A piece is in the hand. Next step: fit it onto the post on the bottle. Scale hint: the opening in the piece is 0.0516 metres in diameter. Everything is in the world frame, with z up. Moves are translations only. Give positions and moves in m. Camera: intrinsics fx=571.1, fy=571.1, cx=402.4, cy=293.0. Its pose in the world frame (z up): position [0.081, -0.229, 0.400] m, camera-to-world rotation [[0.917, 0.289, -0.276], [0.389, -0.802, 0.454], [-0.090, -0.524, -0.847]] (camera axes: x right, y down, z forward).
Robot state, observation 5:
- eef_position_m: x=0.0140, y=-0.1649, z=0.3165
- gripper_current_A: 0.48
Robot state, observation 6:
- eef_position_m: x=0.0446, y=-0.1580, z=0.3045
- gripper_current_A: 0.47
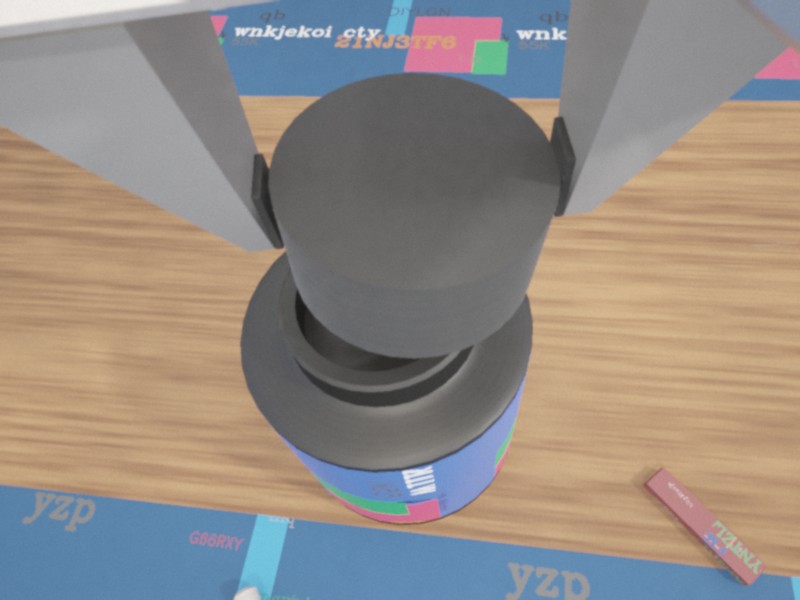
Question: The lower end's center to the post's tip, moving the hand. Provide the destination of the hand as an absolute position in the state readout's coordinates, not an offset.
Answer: x=0.0389, y=-0.1681, z=0.2967
